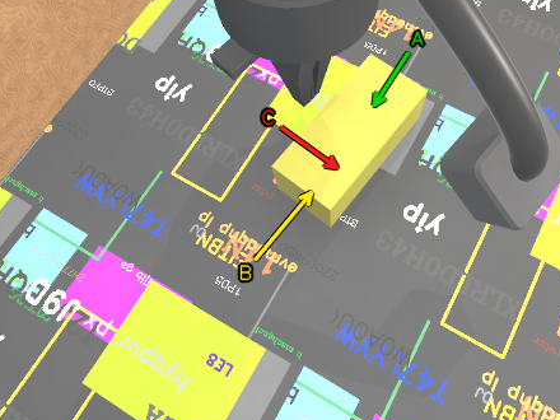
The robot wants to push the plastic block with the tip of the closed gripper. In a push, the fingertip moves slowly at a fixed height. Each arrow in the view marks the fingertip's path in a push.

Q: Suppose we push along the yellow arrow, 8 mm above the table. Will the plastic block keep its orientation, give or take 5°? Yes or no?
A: Yes
